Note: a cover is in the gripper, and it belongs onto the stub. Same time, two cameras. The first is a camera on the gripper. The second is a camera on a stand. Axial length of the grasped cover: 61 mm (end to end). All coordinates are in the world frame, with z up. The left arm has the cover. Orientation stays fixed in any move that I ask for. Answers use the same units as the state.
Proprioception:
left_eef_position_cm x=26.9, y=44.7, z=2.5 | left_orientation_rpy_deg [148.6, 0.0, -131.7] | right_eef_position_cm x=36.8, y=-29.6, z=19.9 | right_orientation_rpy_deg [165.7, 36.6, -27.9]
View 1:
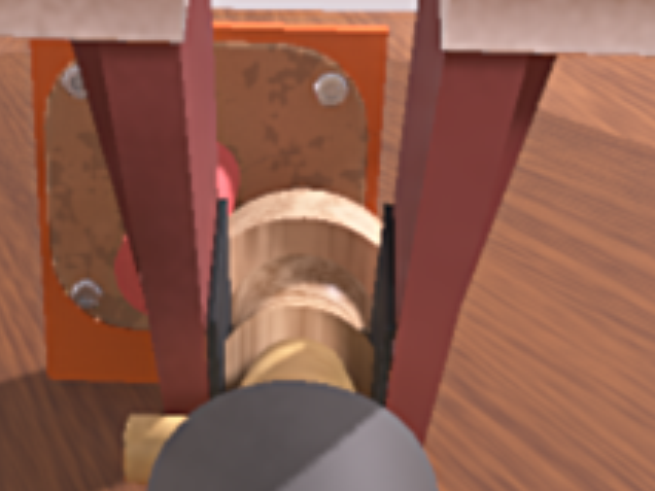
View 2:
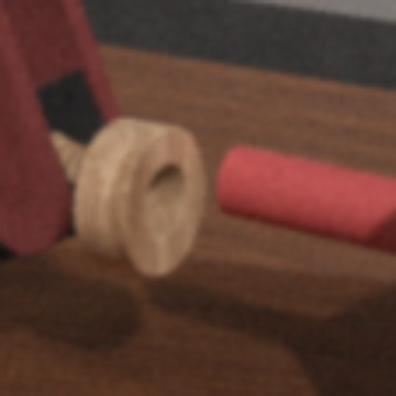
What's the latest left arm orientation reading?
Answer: [148.6, 0.0, -131.7]
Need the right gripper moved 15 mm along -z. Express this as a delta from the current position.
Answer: x=0.0, y=0.0, z=-1.5
